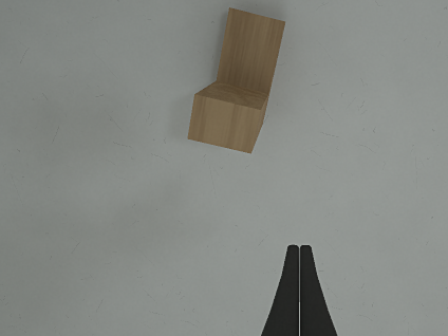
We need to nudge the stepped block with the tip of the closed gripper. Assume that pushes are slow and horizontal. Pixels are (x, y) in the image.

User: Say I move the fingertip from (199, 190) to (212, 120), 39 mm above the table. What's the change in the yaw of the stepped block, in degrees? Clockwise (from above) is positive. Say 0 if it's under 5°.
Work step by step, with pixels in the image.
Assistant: In the image, it goes mostly up.
The center of mass is at (239, 92). Projected to the push's height, it's at (235, 96).
The push's line passes left of the center of mass.
Pushing up, left of the center of mass, turns it clockwise.
Answer: 6
